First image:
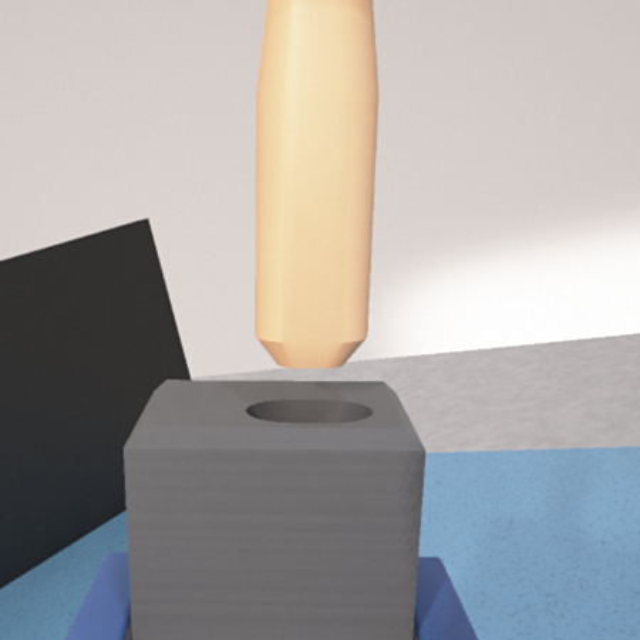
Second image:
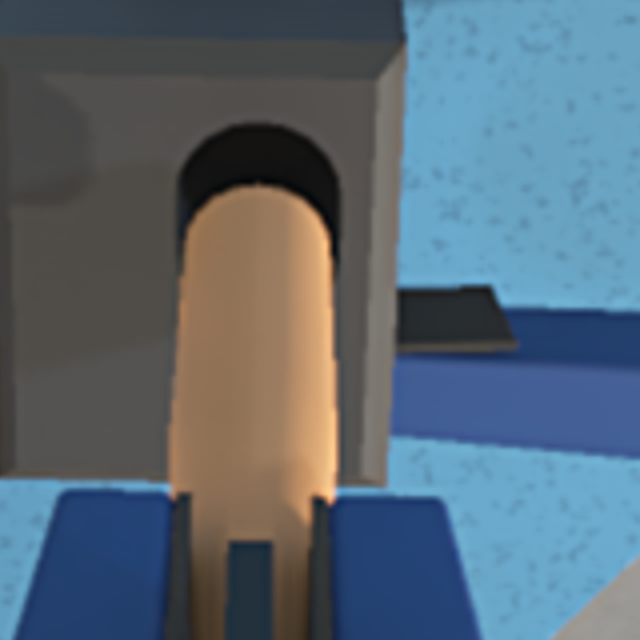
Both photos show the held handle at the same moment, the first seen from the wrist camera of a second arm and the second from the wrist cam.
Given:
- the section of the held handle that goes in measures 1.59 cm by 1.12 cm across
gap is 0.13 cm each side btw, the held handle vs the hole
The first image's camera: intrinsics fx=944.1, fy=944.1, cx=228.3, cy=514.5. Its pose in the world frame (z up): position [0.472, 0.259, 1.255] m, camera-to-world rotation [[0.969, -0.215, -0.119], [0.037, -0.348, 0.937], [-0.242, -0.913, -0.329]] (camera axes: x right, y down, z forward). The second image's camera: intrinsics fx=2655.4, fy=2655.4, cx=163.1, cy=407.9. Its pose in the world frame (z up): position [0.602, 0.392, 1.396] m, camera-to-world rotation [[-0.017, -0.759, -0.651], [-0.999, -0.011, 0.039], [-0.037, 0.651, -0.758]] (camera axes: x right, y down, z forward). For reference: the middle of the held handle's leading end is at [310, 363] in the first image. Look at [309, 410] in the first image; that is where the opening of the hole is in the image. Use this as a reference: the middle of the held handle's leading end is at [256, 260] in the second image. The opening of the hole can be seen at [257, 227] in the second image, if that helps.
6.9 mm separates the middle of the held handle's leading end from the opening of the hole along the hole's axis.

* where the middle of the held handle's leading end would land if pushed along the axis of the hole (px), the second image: [257, 227]
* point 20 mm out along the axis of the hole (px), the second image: [255, 330]
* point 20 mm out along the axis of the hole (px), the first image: [312, 269]
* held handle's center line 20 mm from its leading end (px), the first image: [314, 217]
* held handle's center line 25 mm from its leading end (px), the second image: [253, 401]
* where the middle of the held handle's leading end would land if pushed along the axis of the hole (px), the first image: [309, 410]
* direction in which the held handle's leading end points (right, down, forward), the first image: [0.00, 0.94, 0.35]
